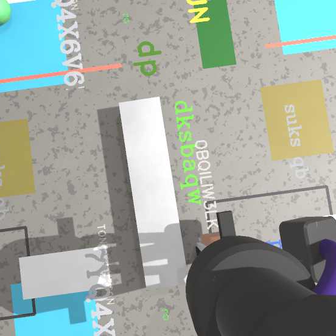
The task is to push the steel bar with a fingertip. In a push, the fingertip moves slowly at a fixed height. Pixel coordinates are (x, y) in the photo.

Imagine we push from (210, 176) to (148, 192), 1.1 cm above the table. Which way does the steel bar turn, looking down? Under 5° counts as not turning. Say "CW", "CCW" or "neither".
neither
